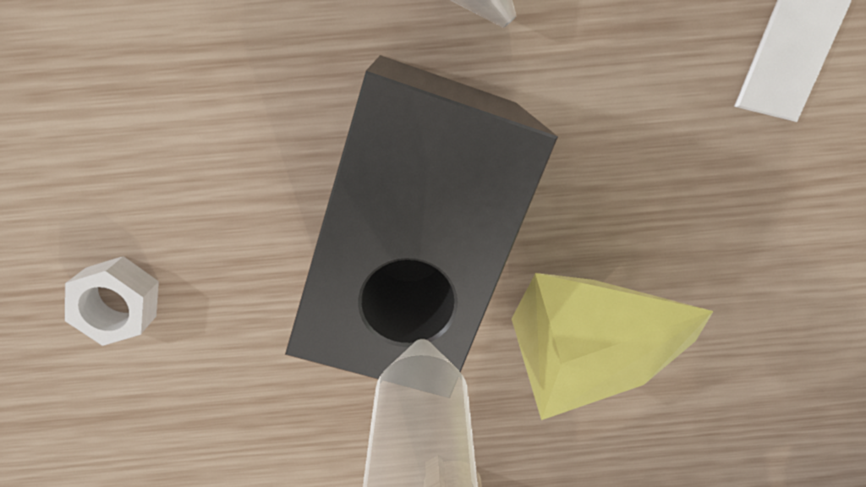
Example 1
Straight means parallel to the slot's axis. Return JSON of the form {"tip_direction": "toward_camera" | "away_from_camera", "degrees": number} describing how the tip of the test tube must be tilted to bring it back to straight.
{"tip_direction": "away_from_camera", "degrees": 2}
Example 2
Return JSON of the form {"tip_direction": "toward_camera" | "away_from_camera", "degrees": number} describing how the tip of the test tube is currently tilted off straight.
{"tip_direction": "toward_camera", "degrees": 2}
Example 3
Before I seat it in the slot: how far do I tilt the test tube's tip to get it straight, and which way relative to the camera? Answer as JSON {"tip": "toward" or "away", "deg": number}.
{"tip": "away", "deg": 2}
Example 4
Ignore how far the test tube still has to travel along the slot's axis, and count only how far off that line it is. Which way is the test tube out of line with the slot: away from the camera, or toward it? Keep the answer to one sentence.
It is out of line away from the camera.
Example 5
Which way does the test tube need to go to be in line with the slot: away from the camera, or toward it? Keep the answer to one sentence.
It needs to go toward the camera.
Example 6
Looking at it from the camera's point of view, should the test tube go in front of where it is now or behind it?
front
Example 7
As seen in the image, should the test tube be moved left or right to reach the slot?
Left
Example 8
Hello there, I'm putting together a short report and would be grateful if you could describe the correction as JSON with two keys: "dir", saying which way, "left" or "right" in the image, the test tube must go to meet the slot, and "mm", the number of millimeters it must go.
{"dir": "left", "mm": 3}
